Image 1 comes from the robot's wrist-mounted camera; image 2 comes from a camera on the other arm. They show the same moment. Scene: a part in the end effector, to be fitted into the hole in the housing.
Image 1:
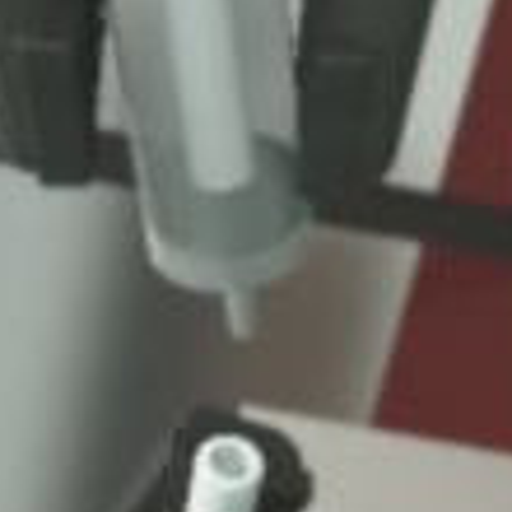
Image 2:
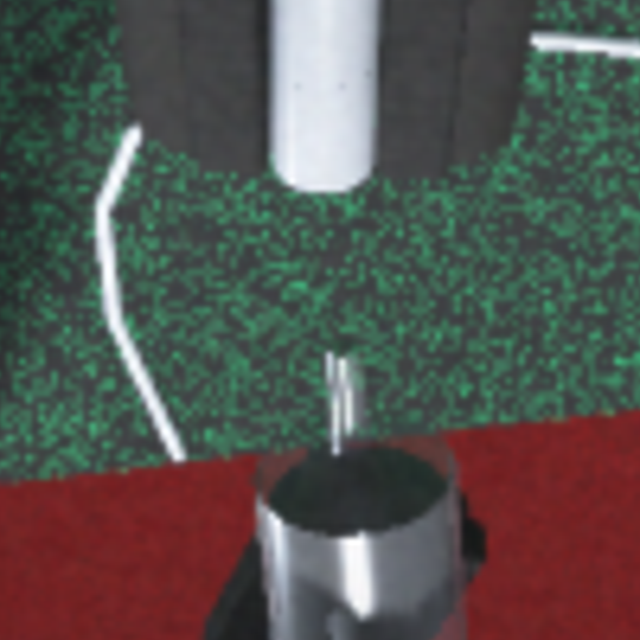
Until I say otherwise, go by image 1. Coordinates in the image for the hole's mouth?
[231, 461]
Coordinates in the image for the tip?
[246, 330]
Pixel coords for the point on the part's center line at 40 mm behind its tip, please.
[203, 41]
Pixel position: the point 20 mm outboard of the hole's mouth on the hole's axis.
[253, 356]
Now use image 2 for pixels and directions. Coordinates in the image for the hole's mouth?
[323, 160]
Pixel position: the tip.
[343, 347]
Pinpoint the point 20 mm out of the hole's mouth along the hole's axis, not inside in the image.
[320, 321]
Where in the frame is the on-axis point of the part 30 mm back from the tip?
[367, 605]
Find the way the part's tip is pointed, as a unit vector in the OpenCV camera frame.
[-0.07, -0.88, -0.47]
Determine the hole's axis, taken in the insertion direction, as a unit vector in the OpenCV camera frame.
[0.04, -0.73, -0.68]
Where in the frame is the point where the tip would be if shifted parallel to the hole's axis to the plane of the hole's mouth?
[349, 172]
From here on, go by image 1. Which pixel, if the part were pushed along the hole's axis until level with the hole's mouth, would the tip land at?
[222, 446]
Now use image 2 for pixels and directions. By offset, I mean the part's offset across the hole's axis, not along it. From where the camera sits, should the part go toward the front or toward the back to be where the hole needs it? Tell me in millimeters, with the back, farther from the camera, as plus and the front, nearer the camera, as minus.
+1 mm
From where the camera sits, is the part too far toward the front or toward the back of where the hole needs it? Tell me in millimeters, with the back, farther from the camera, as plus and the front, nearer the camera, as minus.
-1 mm
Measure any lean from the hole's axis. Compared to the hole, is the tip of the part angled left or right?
Left.
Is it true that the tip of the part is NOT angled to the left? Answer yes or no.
no
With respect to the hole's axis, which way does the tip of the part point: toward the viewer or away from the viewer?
Away
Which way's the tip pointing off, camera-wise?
Away from the camera.
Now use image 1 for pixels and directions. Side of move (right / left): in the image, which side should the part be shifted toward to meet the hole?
Right
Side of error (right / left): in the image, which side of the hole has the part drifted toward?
Left
